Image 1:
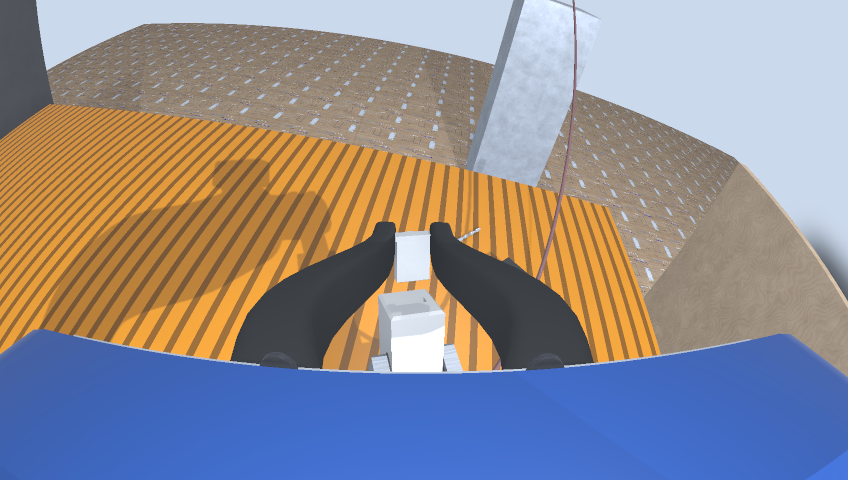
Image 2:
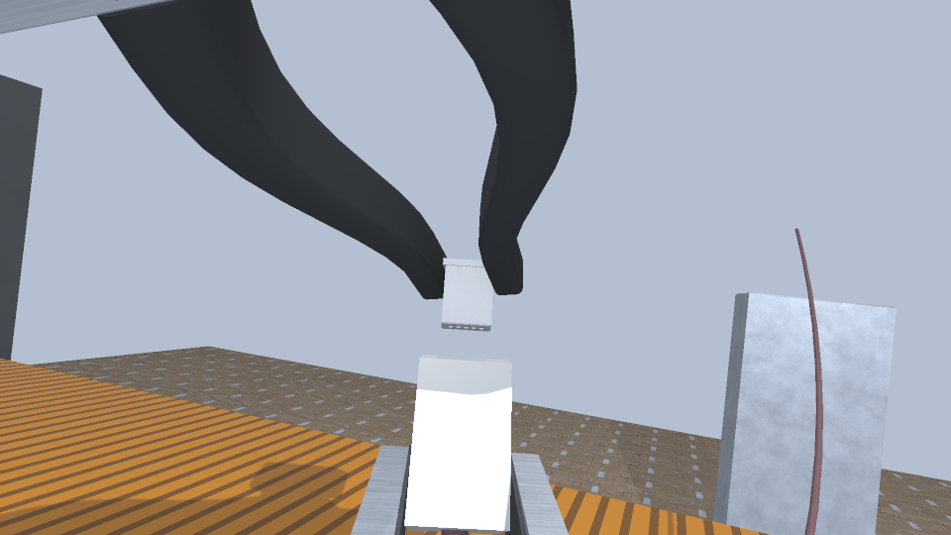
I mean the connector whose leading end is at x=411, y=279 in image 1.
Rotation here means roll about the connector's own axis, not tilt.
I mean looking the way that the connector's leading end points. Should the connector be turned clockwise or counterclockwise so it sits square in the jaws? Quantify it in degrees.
Clockwise, 16°

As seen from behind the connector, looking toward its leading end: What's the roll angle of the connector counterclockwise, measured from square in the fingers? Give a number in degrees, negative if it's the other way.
16

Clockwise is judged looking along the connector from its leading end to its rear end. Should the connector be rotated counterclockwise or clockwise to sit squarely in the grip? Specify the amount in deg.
Counterclockwise, 16°

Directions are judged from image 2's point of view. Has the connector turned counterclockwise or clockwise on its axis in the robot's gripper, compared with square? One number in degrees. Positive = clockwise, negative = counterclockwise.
16
